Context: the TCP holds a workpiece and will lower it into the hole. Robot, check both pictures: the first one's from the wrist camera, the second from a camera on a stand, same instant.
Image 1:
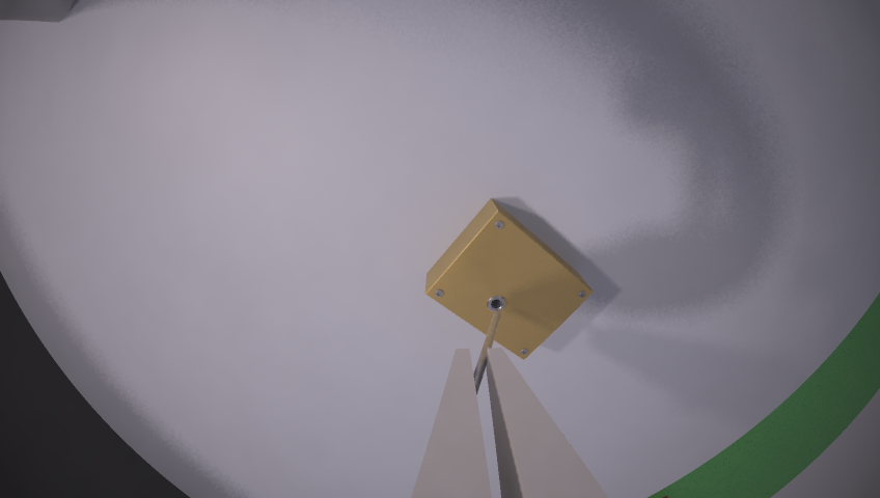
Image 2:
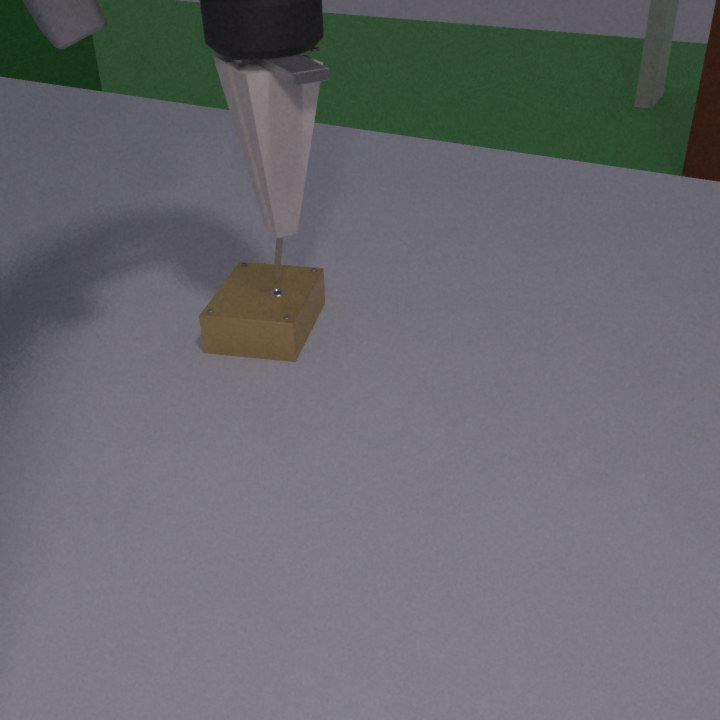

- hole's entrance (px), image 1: [496, 304]
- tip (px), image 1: [498, 309]
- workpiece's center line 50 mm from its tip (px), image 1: [479, 369]
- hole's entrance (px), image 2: [277, 291]
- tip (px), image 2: [275, 283]
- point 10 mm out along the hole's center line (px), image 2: [276, 277]
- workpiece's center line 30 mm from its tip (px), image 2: [279, 246]
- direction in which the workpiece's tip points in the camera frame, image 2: [-0.14, 0.67, 0.73]
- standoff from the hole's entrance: 6.3 mm
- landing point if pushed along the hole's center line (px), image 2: [276, 291]
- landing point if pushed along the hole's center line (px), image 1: [497, 303]

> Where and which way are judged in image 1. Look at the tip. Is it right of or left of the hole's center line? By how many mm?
right, 0.6 mm
